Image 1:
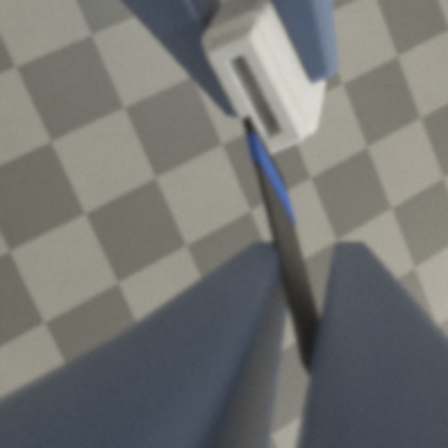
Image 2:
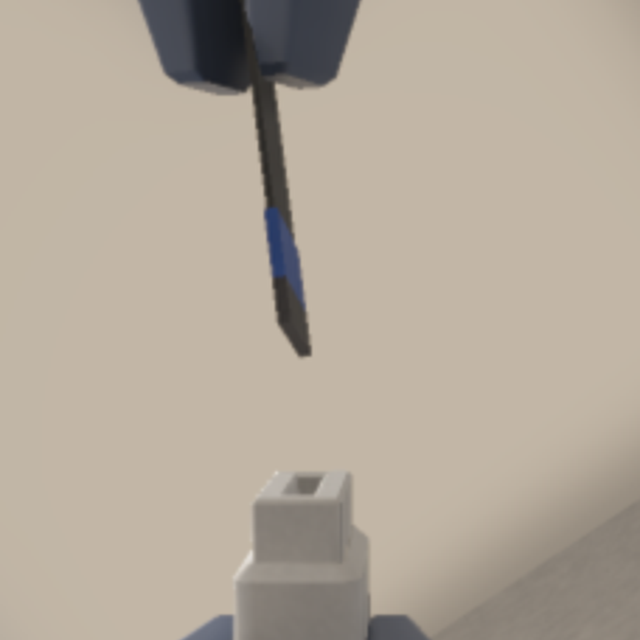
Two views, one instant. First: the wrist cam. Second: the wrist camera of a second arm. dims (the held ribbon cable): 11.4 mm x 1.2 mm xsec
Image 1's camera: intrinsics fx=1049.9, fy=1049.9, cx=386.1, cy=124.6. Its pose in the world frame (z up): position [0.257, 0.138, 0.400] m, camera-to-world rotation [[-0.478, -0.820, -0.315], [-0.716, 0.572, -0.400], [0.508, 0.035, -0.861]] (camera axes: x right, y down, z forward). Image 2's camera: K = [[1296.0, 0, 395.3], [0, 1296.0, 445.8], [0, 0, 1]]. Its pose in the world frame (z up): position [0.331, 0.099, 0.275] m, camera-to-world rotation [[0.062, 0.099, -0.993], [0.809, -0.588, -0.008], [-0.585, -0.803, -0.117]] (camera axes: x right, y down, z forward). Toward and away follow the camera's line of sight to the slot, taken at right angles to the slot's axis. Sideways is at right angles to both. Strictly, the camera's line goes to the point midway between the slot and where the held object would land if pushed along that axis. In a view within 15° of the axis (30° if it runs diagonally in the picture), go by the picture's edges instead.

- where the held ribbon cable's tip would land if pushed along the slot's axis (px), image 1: (273, 117)
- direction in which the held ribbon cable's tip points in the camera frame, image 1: [-0.23, -0.53, 0.81]
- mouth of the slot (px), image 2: (305, 483)
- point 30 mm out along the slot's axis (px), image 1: (222, 183)
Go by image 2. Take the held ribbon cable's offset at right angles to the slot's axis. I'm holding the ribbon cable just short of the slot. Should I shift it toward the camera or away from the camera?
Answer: I should shift it toward the camera.
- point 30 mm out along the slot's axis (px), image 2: (299, 120)
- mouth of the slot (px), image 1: (255, 97)
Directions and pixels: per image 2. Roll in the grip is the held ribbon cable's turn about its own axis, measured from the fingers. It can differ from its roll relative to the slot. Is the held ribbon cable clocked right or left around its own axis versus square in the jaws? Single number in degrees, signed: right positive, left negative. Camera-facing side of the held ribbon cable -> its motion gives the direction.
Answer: 19
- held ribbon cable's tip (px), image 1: (263, 149)
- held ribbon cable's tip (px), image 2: (295, 340)
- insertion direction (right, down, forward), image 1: [0.01, -0.35, 0.94]
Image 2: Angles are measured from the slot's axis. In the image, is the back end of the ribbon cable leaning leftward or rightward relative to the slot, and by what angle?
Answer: Leftward, 6°
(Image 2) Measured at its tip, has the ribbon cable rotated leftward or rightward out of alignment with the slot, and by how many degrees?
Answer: Rightward, 6°
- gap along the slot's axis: 1.19 cm
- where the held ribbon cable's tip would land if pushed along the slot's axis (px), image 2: (297, 477)
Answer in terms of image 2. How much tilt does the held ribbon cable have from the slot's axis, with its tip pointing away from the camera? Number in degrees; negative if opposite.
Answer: -18
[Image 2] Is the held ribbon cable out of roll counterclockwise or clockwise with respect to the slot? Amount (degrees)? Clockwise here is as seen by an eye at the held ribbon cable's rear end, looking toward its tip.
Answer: clockwise, 3°
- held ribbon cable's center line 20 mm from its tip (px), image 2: (268, 126)
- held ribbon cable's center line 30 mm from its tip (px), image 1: (302, 304)
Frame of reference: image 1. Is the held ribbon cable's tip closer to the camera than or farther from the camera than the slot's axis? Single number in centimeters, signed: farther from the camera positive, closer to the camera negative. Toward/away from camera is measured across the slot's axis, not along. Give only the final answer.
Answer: 0.20
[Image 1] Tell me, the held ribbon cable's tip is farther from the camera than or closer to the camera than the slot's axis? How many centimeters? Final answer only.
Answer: farther, 0.20 cm
